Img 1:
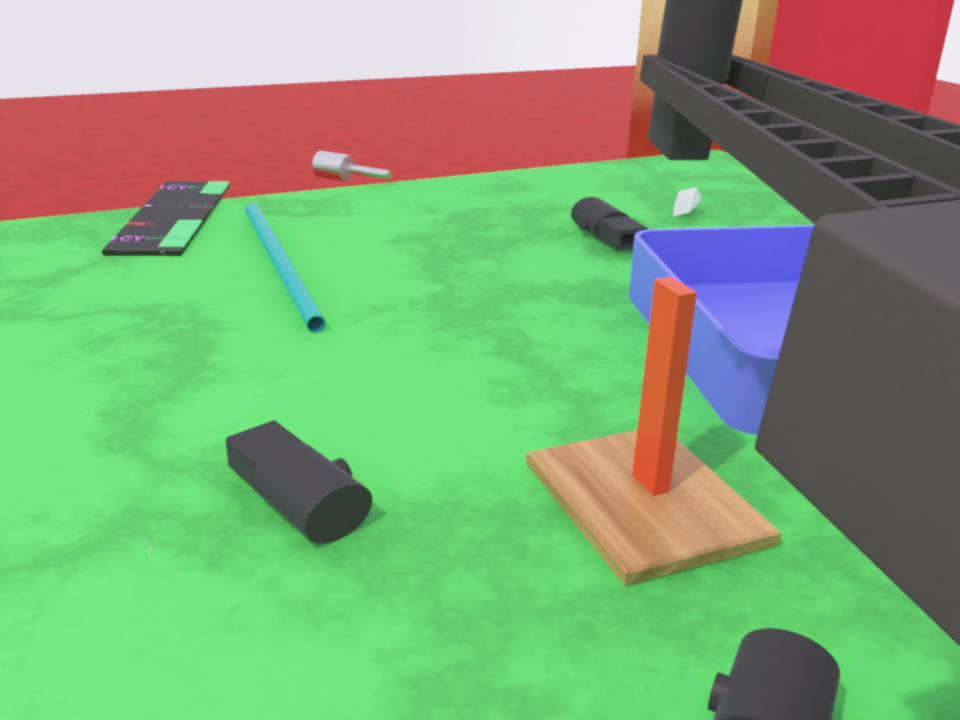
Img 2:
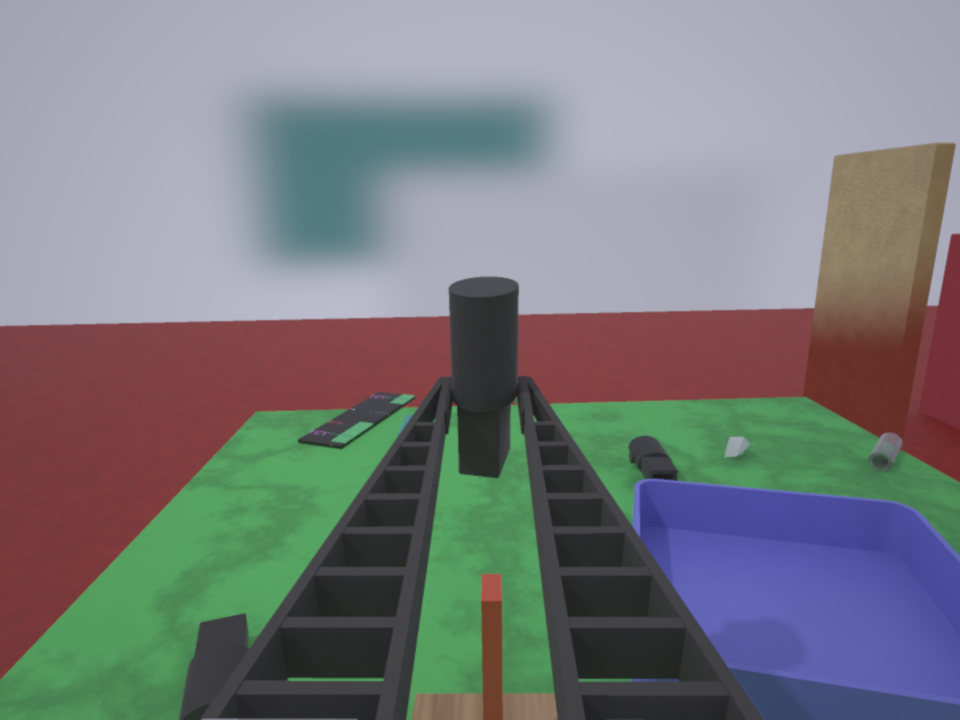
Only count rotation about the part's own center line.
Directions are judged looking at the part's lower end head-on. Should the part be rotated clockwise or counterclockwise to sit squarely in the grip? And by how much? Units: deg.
clockwise, 12°
